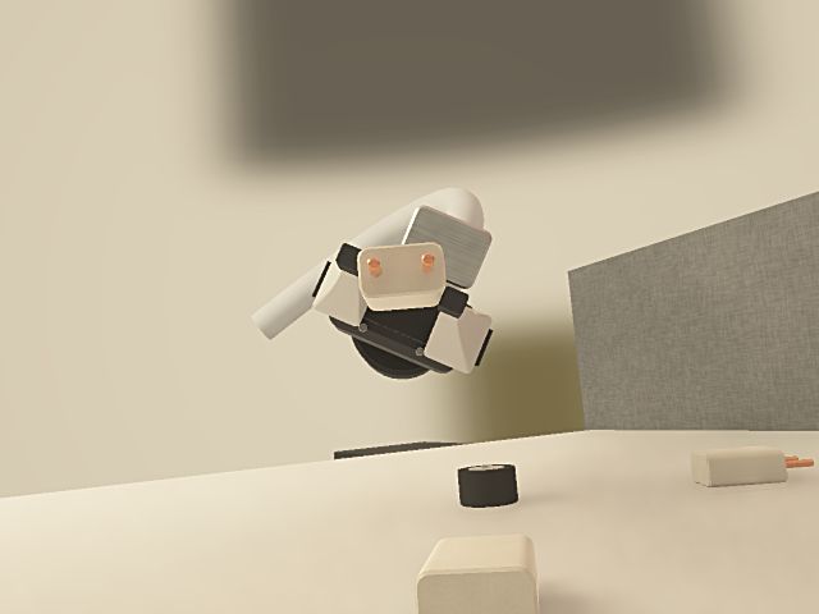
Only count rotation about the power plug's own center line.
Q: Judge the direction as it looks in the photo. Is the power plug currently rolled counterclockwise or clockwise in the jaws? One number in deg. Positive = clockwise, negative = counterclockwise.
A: -28

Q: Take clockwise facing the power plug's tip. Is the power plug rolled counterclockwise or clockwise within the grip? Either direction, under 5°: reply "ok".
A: Counterclockwise

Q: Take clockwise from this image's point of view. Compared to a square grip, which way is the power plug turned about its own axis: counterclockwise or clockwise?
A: Counterclockwise
